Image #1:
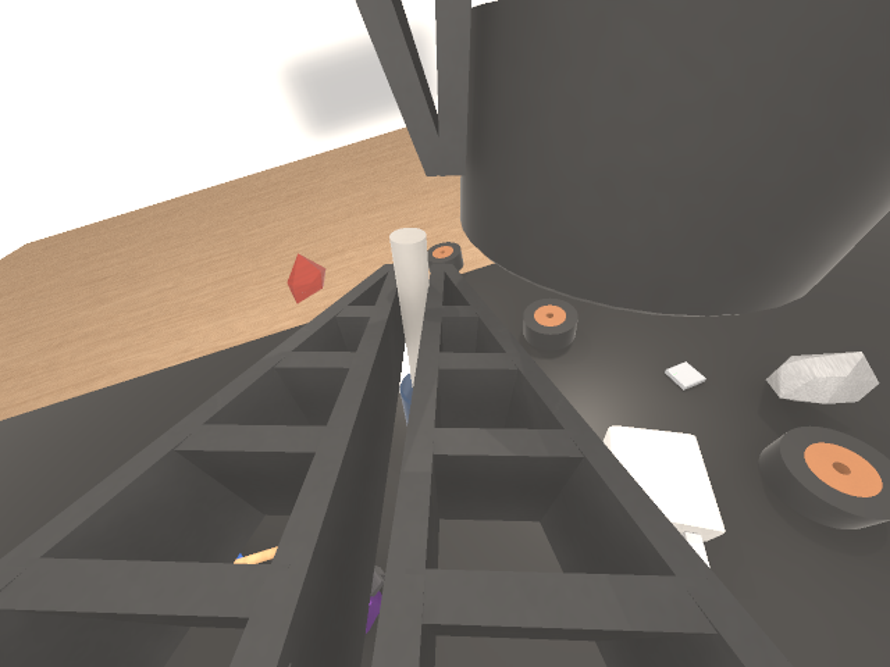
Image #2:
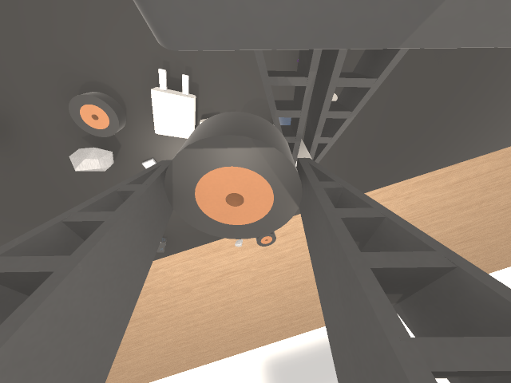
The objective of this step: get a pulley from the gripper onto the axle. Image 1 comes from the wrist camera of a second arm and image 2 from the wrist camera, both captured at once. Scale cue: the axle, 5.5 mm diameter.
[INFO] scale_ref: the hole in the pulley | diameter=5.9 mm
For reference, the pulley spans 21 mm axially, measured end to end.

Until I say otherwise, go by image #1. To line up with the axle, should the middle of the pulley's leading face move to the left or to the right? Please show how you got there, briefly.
Leading end at (610, 223), axle at (407, 235)
Gap along the axis ≈ 2.1 mm
Pushed straight on, it lands at (605, 236)
Its miss has a component of 196.4 px to the right
Scale that way ≈ 6.89 px/mm
Offset = 196.4 / 6.89 = 28.5 mm
=> Left
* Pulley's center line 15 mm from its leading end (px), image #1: (662, 84)
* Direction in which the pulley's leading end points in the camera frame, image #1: [0.02, 0.72, 0.69]
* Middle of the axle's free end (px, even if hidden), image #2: (307, 165)
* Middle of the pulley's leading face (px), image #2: (239, 165)
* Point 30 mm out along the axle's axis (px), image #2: (332, 220)
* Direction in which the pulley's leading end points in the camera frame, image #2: [0.00, -0.64, 0.77]
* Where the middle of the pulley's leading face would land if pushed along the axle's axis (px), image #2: (239, 163)
